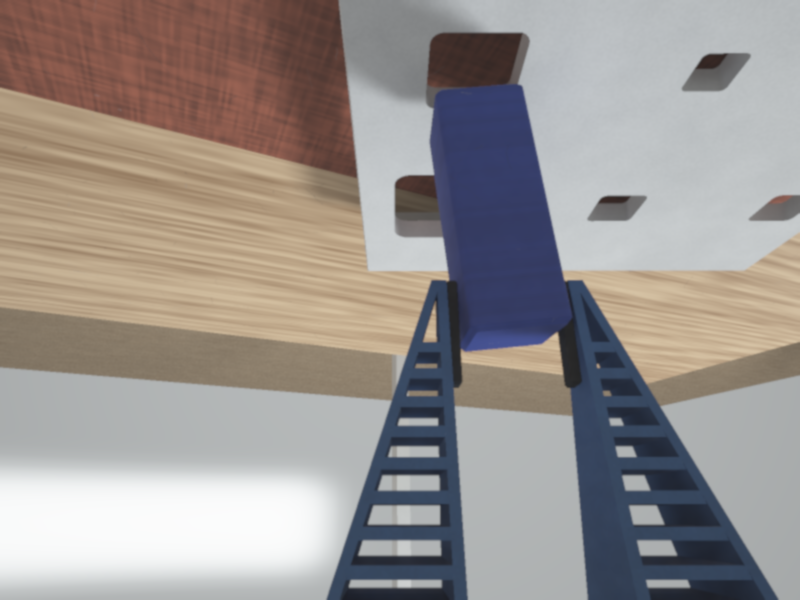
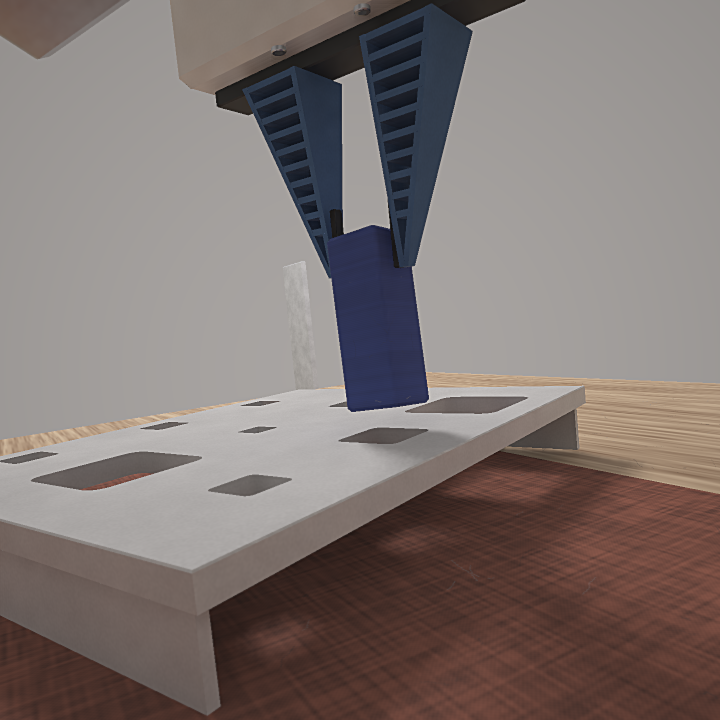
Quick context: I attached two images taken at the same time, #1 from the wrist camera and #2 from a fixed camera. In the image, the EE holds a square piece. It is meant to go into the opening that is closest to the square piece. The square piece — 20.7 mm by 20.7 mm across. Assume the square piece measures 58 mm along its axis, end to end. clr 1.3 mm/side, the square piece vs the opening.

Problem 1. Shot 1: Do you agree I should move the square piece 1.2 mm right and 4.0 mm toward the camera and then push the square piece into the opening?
No. Swing the square piece's rear end 4.5° left and 6.1° toward the camera, pivoting on its tip. Then make that move, and slide it straight in.
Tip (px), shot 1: [472, 113]
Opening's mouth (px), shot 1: [474, 73]
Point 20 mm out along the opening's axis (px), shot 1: [479, 138]
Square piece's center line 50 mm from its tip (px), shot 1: [505, 302]
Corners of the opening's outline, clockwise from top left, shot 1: [430, 32], [532, 32], [510, 108], [424, 109]
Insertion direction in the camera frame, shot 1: [0.00, -0.93, 0.38]
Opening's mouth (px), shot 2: [383, 435]
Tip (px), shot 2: [389, 407]
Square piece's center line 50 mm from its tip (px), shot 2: [370, 259]
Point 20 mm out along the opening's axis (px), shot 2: [377, 374]
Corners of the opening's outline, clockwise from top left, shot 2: [334, 441], [375, 427], [432, 429], [393, 444]
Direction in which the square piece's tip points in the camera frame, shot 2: [0.13, 0.99, -0.05]
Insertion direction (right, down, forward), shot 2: [0.10, 0.99, 0.08]
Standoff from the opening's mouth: 8.6 mm
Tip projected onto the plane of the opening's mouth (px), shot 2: [391, 432]
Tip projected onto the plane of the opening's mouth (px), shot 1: [470, 87]
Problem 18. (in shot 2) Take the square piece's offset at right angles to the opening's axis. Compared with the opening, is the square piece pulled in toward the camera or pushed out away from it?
Pushed out
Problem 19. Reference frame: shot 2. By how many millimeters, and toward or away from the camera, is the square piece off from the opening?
3.2 mm away from the camera.
